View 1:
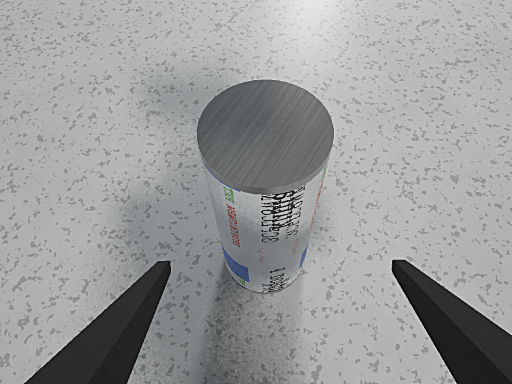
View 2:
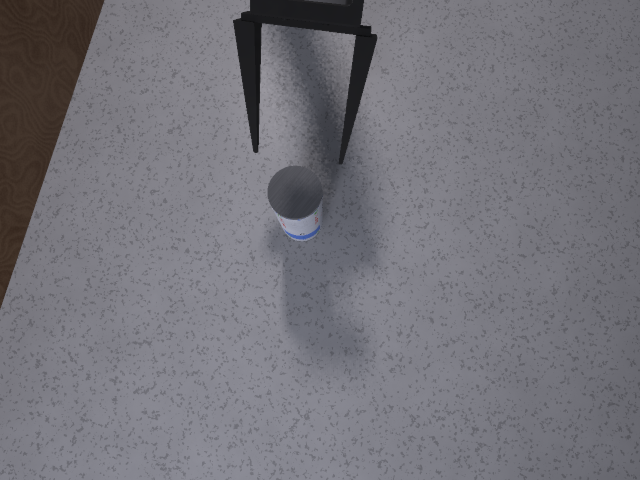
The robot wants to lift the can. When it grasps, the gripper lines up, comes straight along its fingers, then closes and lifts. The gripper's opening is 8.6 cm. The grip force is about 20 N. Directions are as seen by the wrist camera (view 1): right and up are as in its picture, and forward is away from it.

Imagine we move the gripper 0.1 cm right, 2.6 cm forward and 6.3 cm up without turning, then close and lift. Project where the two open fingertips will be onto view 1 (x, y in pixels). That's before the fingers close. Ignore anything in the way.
(185, 117) and (374, 115)

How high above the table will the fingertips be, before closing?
11.5 cm

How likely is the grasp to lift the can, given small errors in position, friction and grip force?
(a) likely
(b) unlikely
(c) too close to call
a
